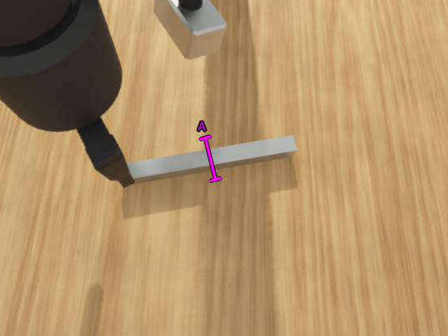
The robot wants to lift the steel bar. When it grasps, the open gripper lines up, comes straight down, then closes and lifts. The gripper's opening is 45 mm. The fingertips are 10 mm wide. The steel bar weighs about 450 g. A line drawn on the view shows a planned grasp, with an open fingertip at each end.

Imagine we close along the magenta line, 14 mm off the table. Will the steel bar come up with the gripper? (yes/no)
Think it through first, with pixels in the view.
Open fingertips: (205, 137) and (215, 179)
Way in: clear.
The fingers overlap it by 6 mm from their tips.
Width at the pads: 16 mm
Once gripped, the pads press on it head-on.
Weight: about 450 g
Center of mass: (210, 160), 0 mm horizontally from the middle of where it's gripped
The pads can hold that.
Answer: yes
